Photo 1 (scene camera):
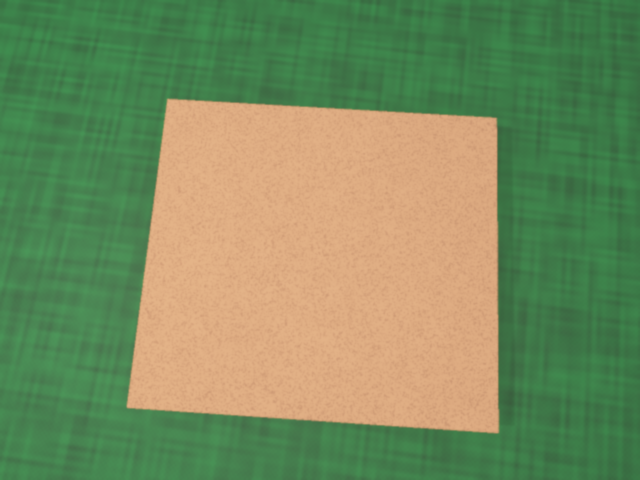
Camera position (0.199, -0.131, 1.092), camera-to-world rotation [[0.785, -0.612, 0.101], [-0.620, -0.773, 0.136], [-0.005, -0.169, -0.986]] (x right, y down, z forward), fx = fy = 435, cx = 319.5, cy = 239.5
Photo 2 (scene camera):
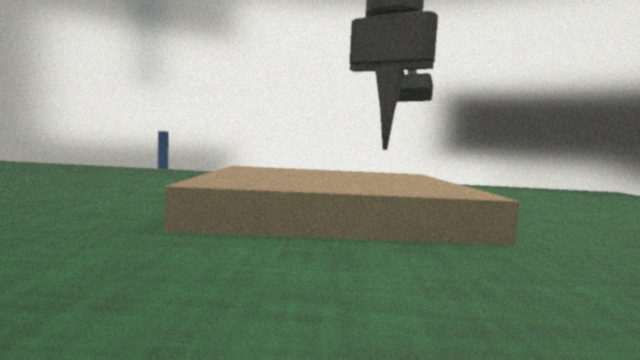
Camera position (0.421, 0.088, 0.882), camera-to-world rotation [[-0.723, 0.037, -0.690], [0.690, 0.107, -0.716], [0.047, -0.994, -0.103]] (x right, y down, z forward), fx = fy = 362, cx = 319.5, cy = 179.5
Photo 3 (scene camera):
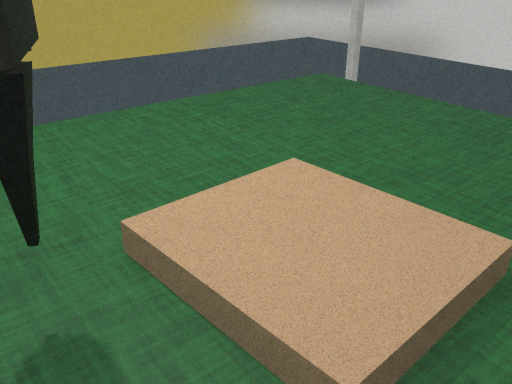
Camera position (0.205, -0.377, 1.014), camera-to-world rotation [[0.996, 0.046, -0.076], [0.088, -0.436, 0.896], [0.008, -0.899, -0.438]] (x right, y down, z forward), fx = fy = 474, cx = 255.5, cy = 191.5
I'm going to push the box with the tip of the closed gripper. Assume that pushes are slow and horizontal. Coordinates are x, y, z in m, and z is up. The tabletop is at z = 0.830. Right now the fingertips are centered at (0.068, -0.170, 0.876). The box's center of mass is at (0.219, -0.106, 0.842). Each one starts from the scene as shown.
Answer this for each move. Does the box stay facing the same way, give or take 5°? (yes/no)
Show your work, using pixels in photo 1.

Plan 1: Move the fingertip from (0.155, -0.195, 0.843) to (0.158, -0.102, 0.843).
Center of mass: (321, 257)
Path: (331, 462) to (233, 318)
Looking along the push, its line passes 0.061 m left of the center of mass.
Pushing on the left turns it clockwise.
Answer: no

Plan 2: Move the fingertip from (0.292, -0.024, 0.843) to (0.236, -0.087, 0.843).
Center of mass: (321, 257)
Path: (332, 81) to (324, 215)
The line of the push goes through the center of mass.
That leaves almost no lever to turn it.
Answer: yes

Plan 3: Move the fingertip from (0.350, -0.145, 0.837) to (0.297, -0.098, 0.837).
Center of mass: (321, 257)
Path: (531, 177) to (415, 170)
Looking along the push, its line passes 0.058 m right of the center of mass.
Pushing on the right turns it counterclockwise.
Answer: no

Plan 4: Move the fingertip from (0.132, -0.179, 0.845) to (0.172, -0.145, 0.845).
Center of mass: (321, 257)
Path: (279, 466) to (300, 365)
The line of the push goes through the center of mass.
That leaves almost no lever to turn it.
Answer: yes

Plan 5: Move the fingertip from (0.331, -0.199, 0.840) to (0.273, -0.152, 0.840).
Center of mass: (321, 257)
Path: (573, 265) to (445, 263)
Looking along the push, its line passes 0.001 m left of the center of mass.
That leaves almost no lever to turn it.
Answer: yes
